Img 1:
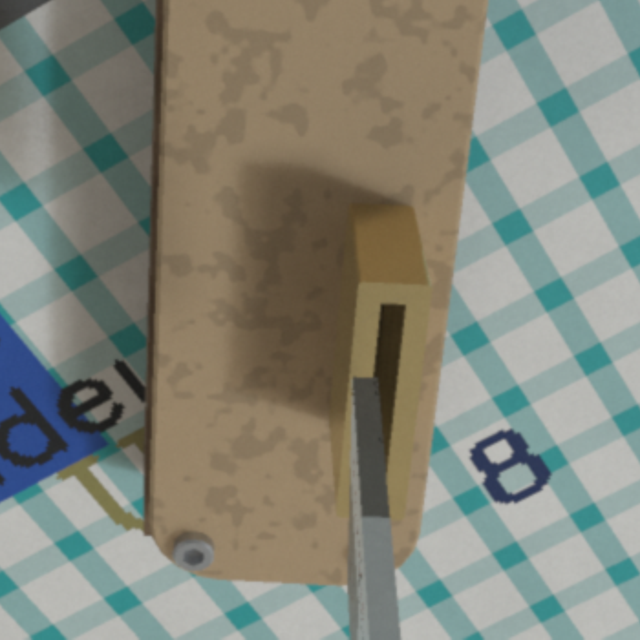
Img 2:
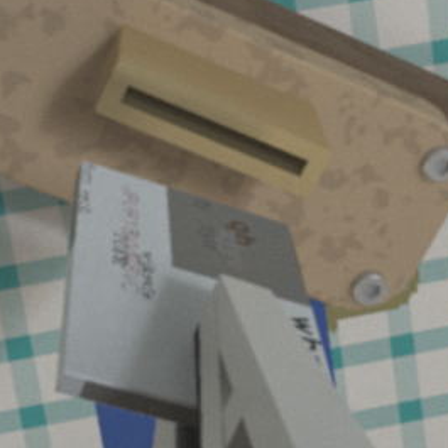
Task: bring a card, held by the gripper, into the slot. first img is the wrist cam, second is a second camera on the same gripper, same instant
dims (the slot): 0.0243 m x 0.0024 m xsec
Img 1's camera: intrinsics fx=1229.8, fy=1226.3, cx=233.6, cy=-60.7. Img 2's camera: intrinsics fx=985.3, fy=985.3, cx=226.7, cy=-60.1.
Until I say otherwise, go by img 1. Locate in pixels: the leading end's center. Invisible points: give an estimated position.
(361, 481)

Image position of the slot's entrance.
(382, 406)

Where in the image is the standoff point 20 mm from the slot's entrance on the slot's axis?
(405, 573)

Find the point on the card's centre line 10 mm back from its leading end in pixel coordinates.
(368, 580)

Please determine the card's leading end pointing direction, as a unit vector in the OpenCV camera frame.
[0.04, -0.39, 0.92]

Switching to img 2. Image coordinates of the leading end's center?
(183, 200)

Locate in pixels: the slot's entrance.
(215, 132)

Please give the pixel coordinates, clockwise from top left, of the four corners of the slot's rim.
(127, 85), (308, 160), (299, 177), (119, 102)

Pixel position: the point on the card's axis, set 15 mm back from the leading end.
(192, 285)

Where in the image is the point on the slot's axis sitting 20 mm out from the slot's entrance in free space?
(225, 217)

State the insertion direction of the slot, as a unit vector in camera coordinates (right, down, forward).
[-0.06, -0.25, 0.97]

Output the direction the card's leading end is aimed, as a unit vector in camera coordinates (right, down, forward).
[-0.10, -0.29, 0.95]

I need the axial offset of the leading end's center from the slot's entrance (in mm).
13

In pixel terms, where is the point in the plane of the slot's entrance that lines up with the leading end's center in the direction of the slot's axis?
(181, 146)

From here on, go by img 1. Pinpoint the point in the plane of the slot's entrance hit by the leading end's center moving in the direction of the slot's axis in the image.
(350, 379)

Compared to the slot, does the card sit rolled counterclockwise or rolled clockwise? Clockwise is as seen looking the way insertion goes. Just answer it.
Counterclockwise

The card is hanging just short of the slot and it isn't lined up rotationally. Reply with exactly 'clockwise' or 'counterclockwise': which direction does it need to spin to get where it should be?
clockwise

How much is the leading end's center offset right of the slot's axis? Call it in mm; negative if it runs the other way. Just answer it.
-3

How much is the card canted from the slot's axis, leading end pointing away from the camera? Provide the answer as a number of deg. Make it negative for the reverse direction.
-3

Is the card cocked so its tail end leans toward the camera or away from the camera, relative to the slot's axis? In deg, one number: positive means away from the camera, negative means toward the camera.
3

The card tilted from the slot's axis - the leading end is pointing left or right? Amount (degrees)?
2 degrees right

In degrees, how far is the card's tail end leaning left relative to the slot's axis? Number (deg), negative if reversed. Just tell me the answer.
2

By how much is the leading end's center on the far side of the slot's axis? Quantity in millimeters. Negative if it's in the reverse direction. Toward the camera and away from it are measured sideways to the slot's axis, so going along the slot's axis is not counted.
-4

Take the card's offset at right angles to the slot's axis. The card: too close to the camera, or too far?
Too close
